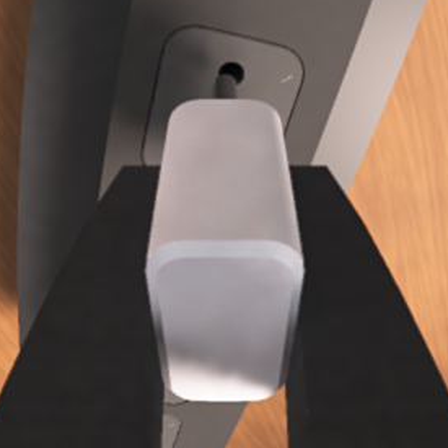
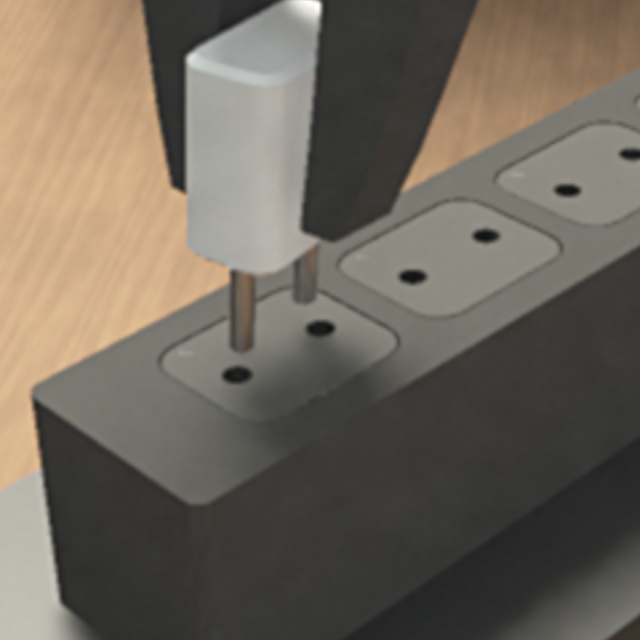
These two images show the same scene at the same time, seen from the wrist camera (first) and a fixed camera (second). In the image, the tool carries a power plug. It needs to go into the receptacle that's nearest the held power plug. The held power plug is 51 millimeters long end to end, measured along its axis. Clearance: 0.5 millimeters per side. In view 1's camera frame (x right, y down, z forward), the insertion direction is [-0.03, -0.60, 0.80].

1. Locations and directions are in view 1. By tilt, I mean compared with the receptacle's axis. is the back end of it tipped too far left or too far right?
left
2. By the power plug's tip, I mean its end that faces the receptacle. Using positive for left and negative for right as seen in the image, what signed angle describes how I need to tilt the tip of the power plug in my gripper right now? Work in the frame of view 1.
2°
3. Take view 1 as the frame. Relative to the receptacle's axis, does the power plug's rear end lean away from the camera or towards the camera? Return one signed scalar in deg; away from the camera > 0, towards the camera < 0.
+5
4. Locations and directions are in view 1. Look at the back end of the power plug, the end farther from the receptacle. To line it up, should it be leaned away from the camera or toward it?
Toward it
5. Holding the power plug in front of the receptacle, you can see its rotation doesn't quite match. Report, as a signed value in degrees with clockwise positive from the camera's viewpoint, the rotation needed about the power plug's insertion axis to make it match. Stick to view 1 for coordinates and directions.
+14 degrees
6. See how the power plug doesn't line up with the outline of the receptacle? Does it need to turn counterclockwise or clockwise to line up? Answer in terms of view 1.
clockwise
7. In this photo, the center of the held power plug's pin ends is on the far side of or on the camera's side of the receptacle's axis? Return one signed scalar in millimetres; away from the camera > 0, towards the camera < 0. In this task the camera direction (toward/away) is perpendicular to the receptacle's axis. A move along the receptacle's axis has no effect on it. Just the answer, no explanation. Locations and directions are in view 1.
-0.1
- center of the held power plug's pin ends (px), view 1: (224, 127)
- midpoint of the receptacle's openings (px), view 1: (219, 116)
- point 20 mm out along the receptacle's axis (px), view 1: (222, 164)
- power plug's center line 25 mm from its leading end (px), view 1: (224, 208)
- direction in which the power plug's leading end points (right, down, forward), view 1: [0.00, -0.67, 0.74]
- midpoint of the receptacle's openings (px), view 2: (279, 351)
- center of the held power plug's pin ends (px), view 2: (273, 323)
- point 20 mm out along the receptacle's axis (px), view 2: (274, 249)
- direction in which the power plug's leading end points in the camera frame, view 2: [-0.02, 0.85, 0.53]
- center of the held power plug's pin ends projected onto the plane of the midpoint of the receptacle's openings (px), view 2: (274, 350)
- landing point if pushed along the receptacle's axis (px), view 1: (224, 115)
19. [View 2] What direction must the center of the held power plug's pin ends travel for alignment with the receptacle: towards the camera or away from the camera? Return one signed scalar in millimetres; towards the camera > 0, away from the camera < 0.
+0.4
